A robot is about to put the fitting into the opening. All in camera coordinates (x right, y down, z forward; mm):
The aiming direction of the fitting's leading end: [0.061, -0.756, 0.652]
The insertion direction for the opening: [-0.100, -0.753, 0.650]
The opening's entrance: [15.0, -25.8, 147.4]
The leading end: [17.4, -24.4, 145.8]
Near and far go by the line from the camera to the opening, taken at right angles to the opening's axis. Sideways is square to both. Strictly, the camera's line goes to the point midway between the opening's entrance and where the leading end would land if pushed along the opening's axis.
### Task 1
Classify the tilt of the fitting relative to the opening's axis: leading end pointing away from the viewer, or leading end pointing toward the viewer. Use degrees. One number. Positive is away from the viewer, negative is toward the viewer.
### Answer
3
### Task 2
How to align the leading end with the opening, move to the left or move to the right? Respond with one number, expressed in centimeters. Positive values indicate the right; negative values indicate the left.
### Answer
-0.22
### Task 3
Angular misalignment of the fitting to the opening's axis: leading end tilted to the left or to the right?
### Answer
Right
